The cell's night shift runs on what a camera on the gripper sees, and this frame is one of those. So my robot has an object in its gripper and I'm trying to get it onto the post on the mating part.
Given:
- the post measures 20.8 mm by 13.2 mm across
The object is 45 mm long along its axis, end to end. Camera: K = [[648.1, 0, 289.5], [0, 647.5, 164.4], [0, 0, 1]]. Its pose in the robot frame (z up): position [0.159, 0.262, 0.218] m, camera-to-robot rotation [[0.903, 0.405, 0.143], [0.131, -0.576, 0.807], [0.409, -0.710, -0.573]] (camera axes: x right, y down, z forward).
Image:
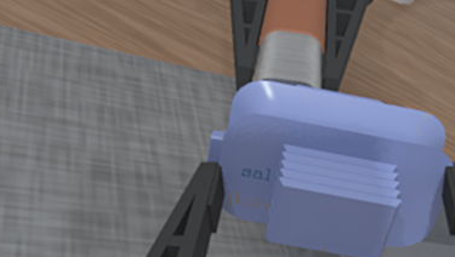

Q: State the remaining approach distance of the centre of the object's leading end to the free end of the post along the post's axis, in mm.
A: 7 mm
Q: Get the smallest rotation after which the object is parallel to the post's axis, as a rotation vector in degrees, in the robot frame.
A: [0, 0, 0]
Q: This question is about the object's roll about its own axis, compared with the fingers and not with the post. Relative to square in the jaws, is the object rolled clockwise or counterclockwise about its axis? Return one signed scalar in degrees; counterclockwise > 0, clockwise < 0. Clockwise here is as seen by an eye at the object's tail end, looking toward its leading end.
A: -13
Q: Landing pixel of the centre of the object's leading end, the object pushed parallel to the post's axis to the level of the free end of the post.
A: (332, 105)
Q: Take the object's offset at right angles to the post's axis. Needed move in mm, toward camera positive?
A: 1 mm
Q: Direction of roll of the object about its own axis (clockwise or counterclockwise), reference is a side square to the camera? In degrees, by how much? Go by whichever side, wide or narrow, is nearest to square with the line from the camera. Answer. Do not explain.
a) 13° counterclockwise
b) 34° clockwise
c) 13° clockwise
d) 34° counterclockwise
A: c
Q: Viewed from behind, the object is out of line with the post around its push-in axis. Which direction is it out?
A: Clockwise
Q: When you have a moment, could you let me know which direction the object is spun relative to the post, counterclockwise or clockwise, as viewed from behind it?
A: Clockwise
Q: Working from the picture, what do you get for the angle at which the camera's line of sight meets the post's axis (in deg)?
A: 31°
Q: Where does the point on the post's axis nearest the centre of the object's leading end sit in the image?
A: (283, 112)
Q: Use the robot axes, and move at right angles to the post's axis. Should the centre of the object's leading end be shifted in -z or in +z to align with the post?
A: -z
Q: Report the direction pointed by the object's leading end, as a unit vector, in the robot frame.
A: [-0.07, 1.00, -0.02]
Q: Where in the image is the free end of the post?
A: (284, 99)
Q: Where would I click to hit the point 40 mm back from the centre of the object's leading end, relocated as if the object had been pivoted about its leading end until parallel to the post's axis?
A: (331, 209)
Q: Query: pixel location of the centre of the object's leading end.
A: (332, 118)
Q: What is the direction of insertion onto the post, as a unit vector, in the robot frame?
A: [-0.07, 1.00, -0.02]
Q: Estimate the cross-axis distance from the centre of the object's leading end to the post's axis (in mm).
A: 14 mm
